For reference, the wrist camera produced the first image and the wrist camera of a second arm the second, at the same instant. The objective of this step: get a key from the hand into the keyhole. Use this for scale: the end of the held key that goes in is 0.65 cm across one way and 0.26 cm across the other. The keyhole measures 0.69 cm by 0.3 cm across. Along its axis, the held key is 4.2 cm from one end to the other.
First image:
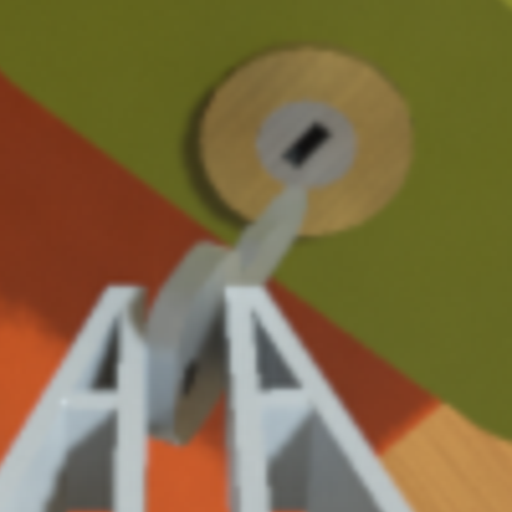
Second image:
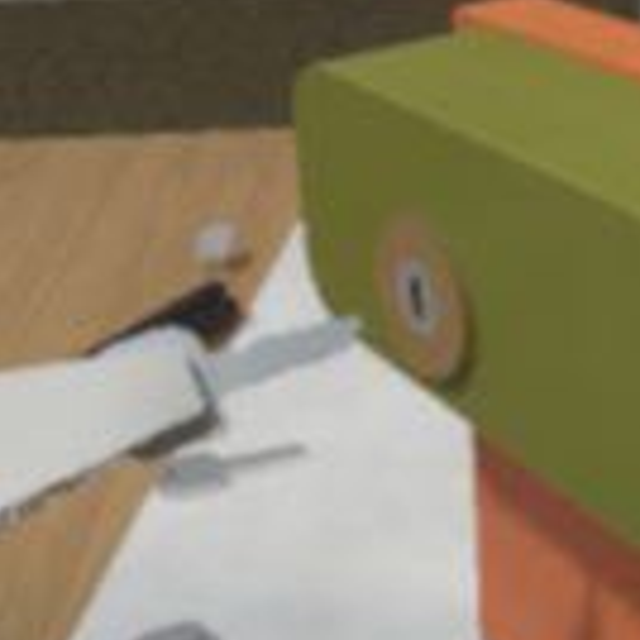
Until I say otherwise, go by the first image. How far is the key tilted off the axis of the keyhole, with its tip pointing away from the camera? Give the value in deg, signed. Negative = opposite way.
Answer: 0
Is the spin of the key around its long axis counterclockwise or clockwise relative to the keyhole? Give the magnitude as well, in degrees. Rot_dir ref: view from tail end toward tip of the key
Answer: Counterclockwise, 39°
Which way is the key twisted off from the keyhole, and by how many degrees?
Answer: Counterclockwise, 39°
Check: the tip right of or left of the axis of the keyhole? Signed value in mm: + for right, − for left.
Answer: -1
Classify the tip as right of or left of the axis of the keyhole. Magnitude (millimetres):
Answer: Left, 1 mm
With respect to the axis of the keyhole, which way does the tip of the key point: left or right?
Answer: Right
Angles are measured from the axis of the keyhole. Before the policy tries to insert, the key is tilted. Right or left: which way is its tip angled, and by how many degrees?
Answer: Right, 17 degrees
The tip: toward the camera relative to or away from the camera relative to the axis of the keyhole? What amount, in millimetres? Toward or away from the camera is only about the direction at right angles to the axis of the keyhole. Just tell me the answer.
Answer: Away, 1 mm
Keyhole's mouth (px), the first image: (306, 145)
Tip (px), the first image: (297, 194)
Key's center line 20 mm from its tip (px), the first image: (238, 279)
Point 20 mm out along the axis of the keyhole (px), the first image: (302, 230)
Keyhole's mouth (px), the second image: (416, 298)
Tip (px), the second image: (358, 322)
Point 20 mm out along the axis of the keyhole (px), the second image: (304, 332)
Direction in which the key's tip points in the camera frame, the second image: [0.93, -0.33, 0.14]
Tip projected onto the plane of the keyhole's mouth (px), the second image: (417, 305)
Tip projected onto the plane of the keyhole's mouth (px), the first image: (300, 150)
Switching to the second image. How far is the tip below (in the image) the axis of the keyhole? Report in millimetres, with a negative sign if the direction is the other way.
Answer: 1
